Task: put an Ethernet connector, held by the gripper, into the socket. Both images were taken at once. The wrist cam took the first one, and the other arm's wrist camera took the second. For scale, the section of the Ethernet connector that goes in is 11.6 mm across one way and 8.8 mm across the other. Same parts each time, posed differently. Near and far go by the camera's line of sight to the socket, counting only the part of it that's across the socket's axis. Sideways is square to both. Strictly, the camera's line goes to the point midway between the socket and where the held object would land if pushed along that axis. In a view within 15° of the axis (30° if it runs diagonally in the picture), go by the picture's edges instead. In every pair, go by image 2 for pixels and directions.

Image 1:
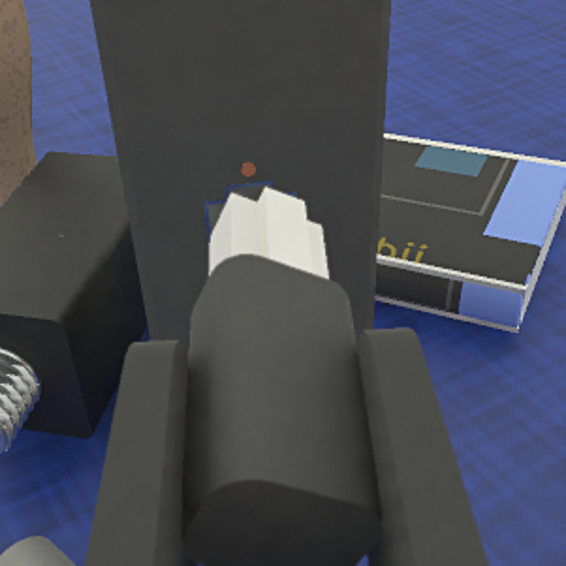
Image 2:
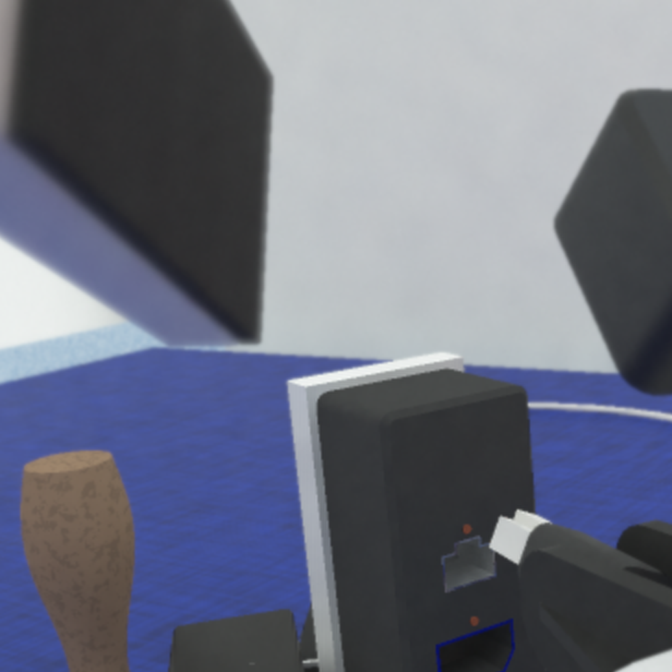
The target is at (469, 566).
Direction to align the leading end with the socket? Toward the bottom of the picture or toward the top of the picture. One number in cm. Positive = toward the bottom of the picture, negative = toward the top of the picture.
+0.95
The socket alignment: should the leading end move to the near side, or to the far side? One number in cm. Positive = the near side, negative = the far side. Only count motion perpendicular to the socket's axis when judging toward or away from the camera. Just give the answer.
-0.66
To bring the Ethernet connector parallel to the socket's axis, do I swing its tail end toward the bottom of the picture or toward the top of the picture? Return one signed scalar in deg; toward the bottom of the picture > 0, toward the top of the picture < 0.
-3.8
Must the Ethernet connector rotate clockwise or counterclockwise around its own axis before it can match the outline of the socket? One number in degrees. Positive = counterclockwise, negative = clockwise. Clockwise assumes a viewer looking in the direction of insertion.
+26.4

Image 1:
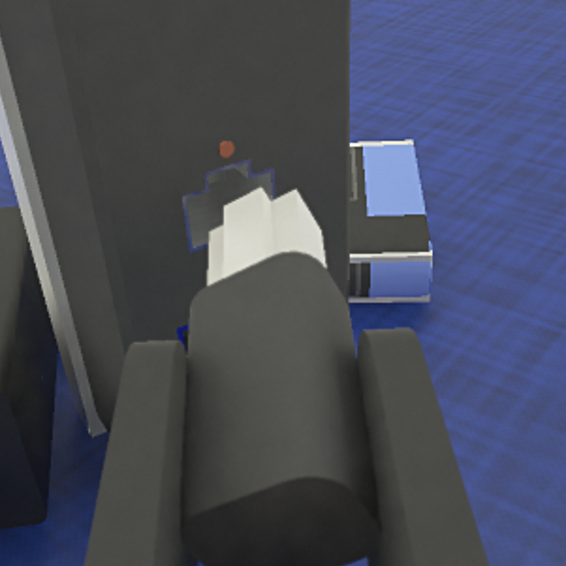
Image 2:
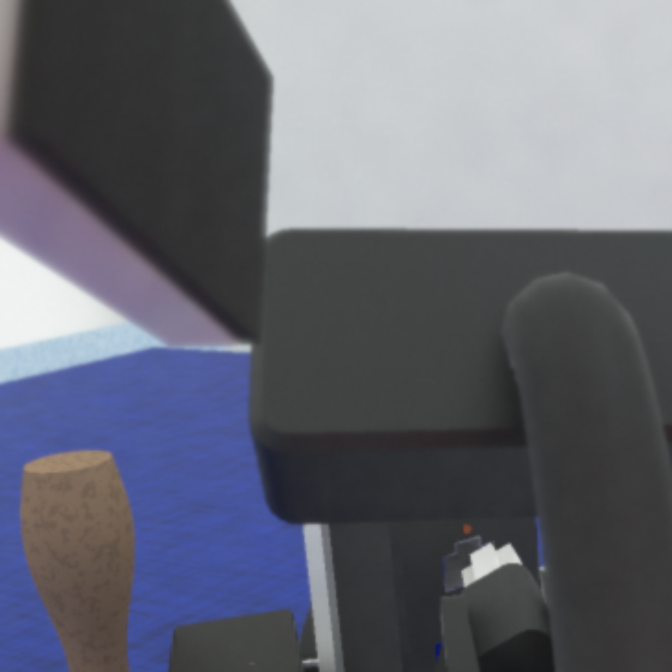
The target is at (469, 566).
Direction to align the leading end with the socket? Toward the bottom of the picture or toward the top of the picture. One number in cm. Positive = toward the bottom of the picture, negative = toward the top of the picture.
+0.17
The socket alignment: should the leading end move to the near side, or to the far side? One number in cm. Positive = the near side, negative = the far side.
-0.24
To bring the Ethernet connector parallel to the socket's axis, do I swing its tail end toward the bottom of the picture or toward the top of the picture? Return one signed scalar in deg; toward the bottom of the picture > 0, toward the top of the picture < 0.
-18.6
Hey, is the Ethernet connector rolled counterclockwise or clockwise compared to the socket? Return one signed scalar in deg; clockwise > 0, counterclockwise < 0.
-26.2

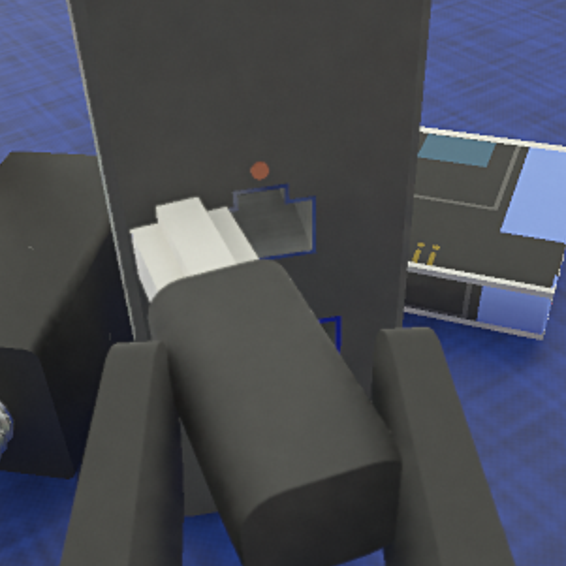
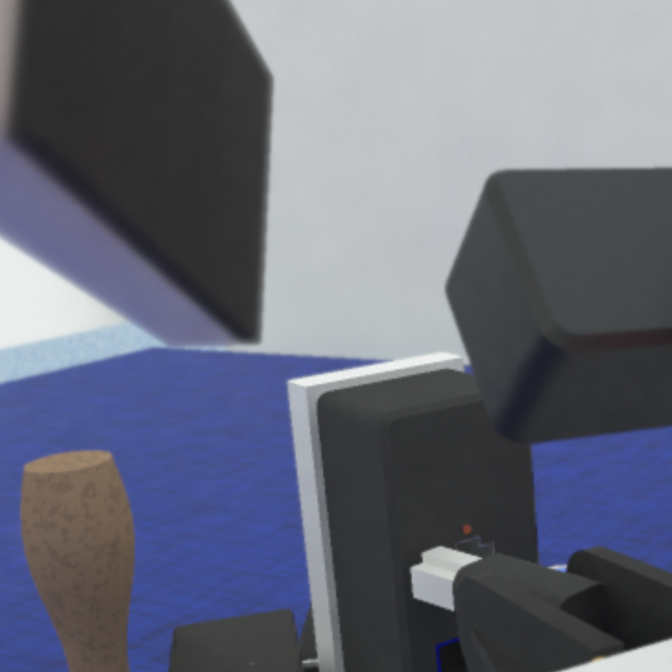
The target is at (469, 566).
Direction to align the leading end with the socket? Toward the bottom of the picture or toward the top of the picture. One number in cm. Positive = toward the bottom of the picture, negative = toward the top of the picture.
-0.47
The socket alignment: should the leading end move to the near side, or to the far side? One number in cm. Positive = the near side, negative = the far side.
-0.90
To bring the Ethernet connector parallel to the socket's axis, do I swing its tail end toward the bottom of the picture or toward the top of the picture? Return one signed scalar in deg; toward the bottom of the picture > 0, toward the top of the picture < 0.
+5.8
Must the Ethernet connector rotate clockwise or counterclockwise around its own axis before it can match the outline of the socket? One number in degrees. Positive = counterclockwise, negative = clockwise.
0.0

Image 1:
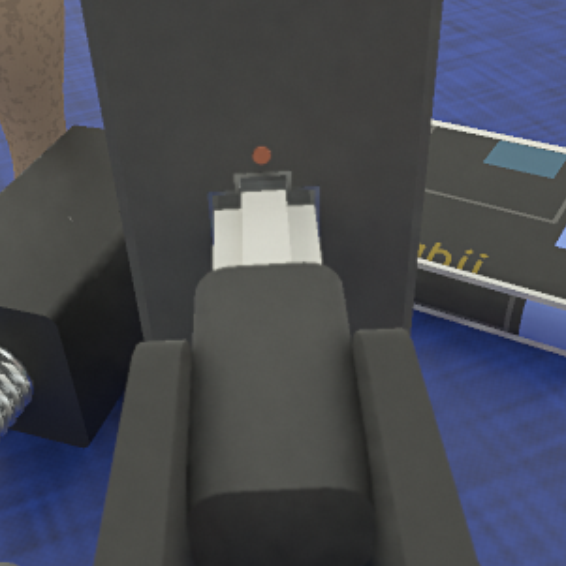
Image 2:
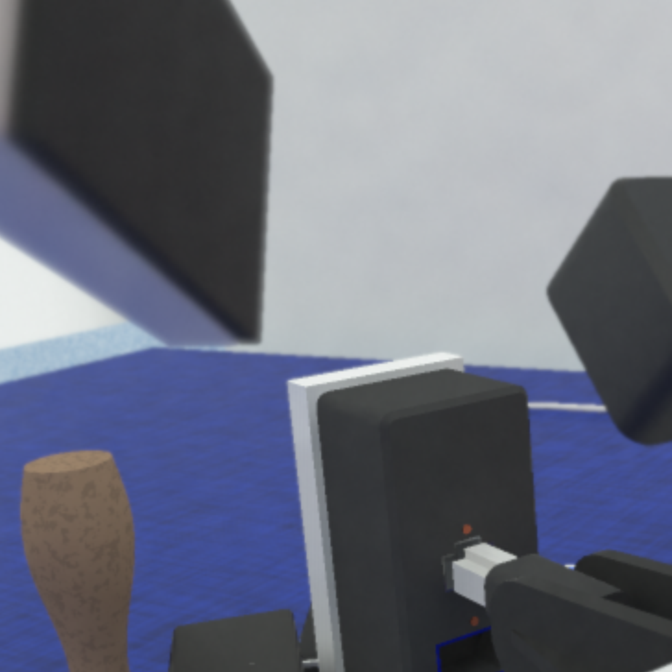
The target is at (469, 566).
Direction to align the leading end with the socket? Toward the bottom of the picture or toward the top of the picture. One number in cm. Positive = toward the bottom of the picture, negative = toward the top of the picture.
0.00
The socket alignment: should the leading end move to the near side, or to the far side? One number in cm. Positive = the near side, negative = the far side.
0.00
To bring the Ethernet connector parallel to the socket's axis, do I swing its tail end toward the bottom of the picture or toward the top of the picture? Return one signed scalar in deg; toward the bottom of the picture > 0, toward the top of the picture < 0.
0.0
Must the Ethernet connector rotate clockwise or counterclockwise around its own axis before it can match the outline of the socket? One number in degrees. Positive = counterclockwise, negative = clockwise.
0.0

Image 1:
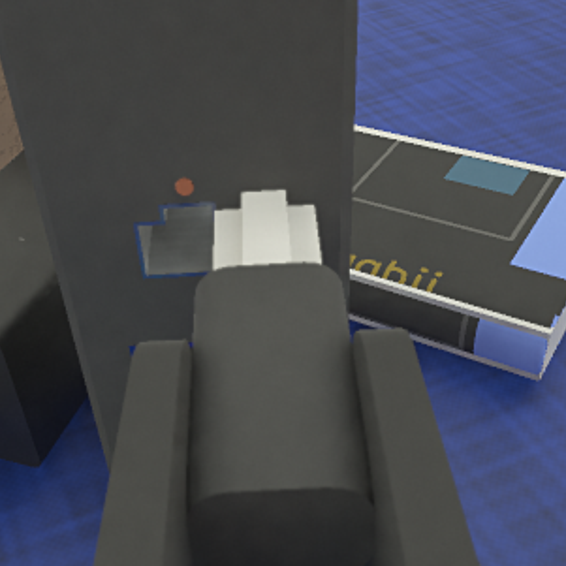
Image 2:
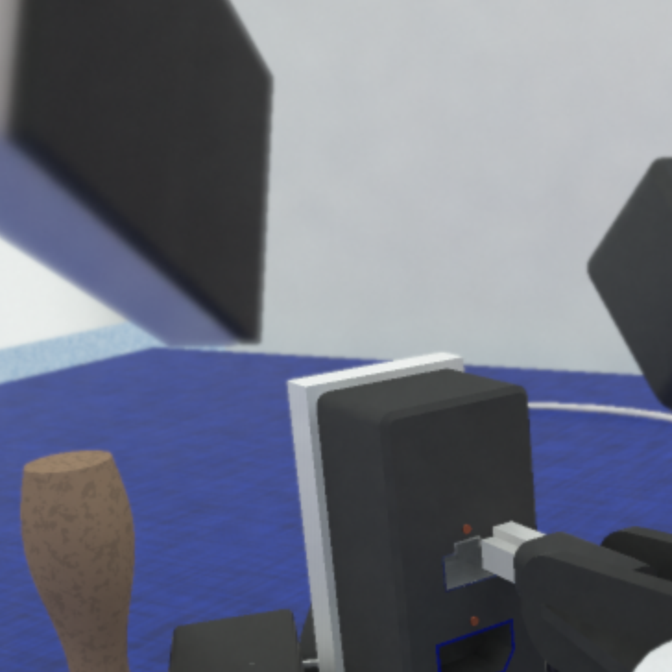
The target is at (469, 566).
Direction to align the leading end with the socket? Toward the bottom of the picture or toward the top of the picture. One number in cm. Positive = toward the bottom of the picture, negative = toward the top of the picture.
+0.68
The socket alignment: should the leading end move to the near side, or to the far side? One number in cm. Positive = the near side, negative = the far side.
+0.62
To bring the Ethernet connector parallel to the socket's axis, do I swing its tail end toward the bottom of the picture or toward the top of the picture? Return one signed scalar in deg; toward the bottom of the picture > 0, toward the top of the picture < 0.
0.0
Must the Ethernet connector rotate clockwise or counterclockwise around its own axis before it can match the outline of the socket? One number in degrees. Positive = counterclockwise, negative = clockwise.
0.0
